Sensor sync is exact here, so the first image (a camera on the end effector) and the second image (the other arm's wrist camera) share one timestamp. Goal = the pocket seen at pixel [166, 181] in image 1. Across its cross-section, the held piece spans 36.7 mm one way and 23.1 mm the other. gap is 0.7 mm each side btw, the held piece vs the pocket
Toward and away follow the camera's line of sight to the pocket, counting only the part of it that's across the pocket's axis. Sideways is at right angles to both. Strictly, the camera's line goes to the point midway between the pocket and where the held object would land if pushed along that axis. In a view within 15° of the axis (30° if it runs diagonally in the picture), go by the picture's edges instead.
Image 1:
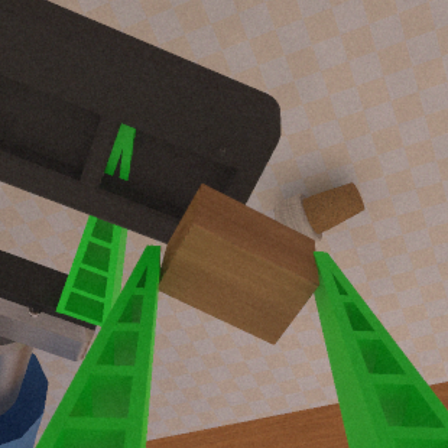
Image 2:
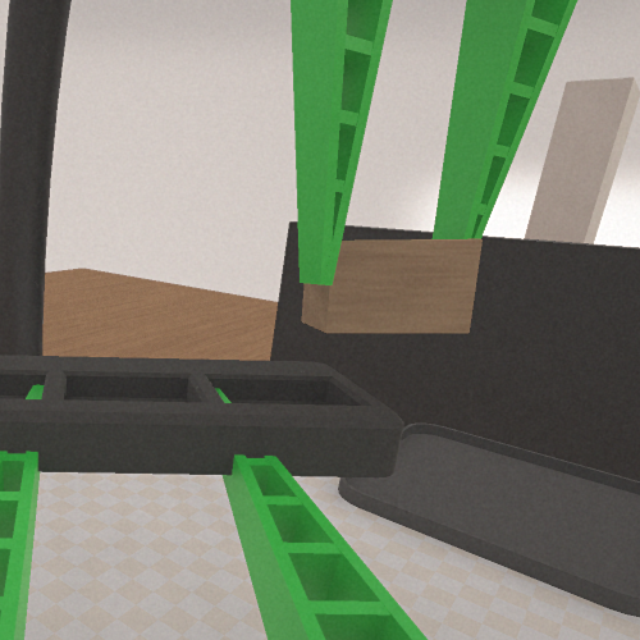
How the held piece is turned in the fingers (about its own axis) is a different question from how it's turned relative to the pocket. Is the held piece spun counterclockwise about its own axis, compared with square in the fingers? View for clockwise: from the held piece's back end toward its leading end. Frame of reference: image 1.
No
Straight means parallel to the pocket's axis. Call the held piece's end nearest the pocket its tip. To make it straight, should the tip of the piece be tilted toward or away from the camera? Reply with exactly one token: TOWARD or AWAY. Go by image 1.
TOWARD
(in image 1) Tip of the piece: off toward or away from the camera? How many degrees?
Away, 5°
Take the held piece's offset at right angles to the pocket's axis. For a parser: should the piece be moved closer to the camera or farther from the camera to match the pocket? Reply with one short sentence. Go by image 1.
It should be moved closer to the camera.
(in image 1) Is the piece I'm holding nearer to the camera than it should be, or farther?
It's farther than it should be.
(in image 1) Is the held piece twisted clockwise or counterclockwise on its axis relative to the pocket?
Clockwise
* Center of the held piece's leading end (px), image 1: (239, 241)
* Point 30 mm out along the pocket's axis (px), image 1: (151, 235)
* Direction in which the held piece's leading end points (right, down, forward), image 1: [0.09, -0.50, 0.86]
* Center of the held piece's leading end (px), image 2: (378, 327)
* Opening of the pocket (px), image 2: (282, 388)
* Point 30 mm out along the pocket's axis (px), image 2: (296, 285)
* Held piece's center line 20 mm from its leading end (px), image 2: (386, 255)
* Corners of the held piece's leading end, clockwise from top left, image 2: (301, 322), (426, 322), (469, 333), (325, 333)
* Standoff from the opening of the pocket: 18.5 mm
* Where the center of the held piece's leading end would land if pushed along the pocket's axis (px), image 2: (367, 389)
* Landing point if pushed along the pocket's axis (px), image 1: (242, 208)
